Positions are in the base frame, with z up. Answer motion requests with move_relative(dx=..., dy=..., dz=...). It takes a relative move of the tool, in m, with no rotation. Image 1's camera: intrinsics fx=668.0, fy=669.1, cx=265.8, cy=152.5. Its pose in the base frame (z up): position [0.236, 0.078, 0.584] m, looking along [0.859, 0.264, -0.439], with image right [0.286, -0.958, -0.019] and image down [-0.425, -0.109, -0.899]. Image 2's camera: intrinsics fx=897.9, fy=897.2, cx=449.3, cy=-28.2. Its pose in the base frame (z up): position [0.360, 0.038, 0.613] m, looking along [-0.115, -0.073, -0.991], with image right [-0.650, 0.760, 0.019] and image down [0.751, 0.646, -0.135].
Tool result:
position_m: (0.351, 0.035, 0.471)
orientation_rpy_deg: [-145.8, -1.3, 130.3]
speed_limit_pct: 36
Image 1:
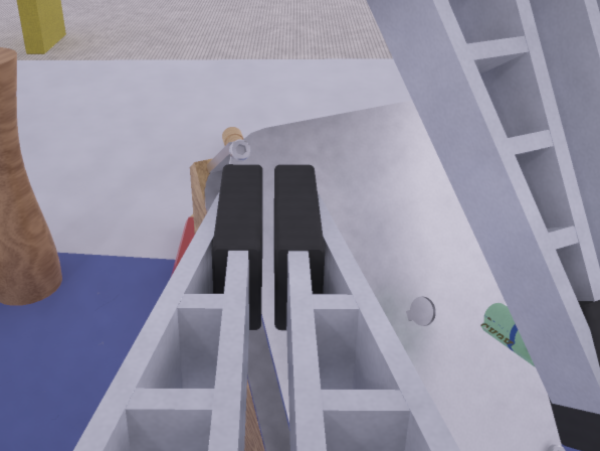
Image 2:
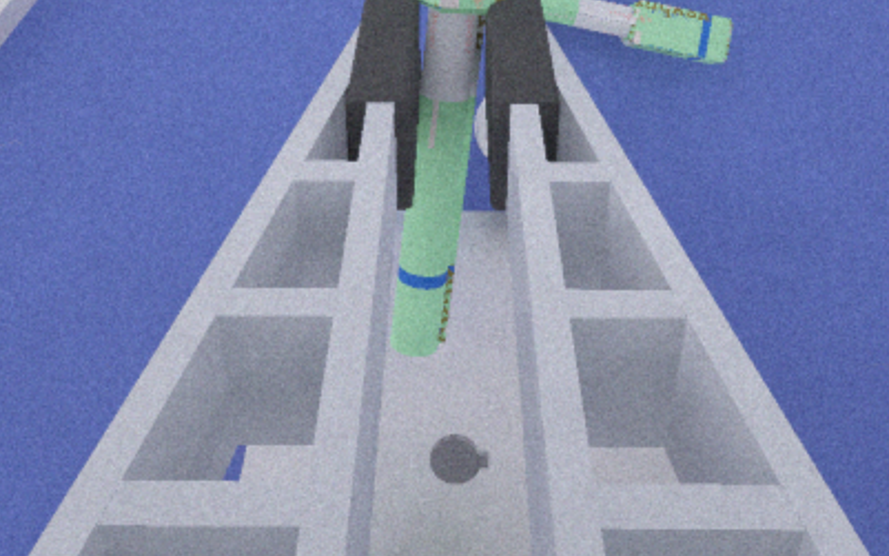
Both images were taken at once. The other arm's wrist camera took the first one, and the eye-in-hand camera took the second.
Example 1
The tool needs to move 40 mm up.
move_relative(dx=0.000, dy=0.000, dz=0.040)

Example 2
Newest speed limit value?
36%

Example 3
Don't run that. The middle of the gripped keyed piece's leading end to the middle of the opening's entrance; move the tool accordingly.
move_relative(dx=0.012, dy=0.020, dz=-0.012)
